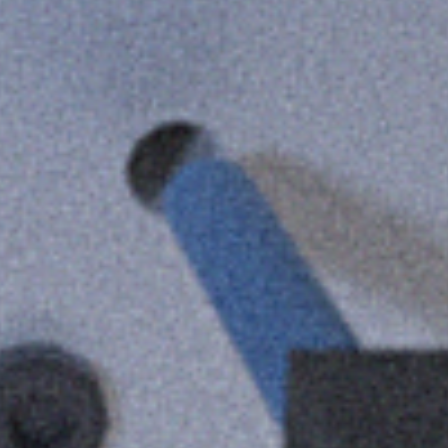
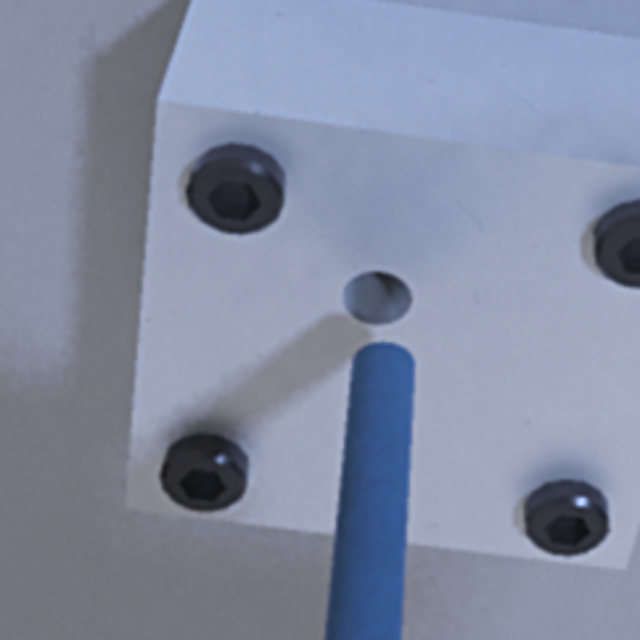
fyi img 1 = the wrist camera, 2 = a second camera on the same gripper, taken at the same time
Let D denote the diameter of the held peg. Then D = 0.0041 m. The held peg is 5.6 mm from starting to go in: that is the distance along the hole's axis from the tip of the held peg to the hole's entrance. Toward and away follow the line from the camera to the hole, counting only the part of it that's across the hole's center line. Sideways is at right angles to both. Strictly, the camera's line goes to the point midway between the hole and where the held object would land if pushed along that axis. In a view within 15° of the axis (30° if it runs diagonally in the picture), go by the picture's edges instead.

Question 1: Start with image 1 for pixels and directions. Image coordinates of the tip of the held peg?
(211, 203)
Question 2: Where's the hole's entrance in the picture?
(177, 170)
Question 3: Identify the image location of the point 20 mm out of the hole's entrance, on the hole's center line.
(290, 397)
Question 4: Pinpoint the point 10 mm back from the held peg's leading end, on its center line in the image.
(275, 310)
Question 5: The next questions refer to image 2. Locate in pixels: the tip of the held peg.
(383, 365)
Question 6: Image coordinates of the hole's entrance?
(377, 298)
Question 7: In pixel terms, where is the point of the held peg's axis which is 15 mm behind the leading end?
(368, 567)
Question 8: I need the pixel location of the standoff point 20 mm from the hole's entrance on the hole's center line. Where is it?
(351, 546)
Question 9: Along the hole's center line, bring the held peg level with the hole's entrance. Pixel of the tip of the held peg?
(389, 304)
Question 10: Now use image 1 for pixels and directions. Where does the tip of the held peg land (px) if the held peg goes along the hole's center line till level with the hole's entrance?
(183, 150)
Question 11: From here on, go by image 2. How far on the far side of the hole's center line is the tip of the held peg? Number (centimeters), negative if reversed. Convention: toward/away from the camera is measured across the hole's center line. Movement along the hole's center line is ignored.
0.05
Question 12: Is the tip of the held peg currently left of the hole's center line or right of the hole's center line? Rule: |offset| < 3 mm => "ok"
ok
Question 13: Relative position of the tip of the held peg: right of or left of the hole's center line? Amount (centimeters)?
Right, 0.09 cm
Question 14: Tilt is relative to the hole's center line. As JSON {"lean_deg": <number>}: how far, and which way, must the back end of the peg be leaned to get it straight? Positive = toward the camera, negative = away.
{"lean_deg": 2}
